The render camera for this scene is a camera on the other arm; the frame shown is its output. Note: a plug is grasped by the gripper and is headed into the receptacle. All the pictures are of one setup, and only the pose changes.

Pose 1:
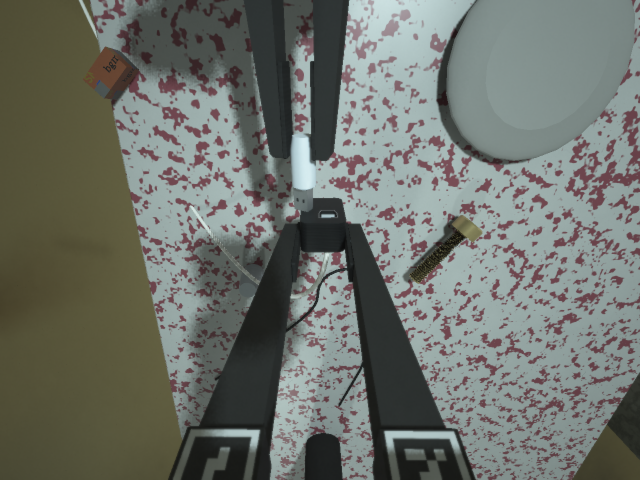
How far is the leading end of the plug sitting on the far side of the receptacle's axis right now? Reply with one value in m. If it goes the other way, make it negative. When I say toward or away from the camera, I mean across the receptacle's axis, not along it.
0.0064
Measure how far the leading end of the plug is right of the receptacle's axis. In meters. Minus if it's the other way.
-0.0116
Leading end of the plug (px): [304, 208]

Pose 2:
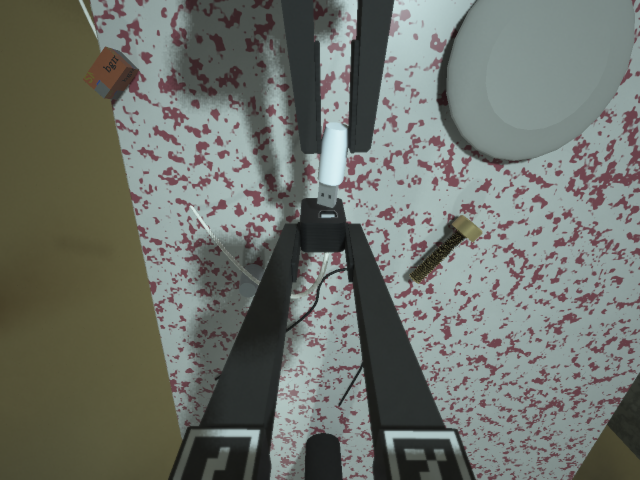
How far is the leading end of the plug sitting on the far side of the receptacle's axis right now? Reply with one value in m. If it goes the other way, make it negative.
-0.0021
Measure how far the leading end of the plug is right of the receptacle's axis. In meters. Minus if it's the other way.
-0.0003
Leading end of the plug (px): [327, 202]
